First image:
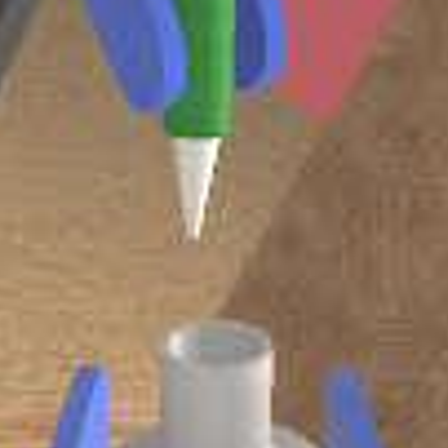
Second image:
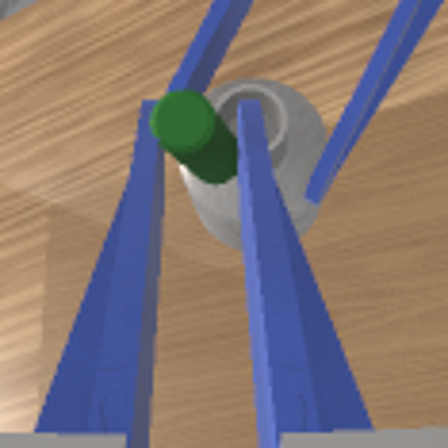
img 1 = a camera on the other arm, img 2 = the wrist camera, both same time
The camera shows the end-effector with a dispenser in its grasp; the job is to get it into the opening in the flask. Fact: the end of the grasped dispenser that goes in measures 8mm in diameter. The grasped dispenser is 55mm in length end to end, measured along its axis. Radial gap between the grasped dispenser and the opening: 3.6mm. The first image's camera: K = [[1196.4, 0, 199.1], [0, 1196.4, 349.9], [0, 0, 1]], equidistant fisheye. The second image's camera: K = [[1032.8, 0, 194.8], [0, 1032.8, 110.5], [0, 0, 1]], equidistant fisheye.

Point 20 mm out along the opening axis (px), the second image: (245, 92)
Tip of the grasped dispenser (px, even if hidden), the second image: (229, 171)
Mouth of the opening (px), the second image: (249, 120)
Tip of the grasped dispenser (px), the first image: (192, 238)
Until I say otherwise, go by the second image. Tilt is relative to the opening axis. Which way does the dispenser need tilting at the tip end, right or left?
Left
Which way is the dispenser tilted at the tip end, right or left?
Right
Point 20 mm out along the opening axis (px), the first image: (215, 225)
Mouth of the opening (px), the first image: (215, 344)
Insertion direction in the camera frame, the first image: [0.00, 0.90, 0.44]
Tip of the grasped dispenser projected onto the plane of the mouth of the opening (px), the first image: (193, 304)
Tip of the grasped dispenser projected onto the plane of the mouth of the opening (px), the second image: (232, 184)
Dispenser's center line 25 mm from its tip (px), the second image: (210, 151)
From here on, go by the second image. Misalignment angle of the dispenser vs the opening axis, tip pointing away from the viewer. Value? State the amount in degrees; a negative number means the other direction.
4.6
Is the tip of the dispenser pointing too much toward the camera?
No
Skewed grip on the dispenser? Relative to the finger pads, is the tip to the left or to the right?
Right
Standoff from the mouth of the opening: 11.9 mm
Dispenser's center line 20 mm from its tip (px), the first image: (196, 119)
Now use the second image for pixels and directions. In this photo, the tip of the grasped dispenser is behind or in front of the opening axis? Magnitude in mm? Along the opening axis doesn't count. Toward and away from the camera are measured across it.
14.6 mm in front
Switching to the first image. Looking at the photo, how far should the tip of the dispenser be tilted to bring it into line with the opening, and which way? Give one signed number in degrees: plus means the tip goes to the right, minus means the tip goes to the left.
1.9°
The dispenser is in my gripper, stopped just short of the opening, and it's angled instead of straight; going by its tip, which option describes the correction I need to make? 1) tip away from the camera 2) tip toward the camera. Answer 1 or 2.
1
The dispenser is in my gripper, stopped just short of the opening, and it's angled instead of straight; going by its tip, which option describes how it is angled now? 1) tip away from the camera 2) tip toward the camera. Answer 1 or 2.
2
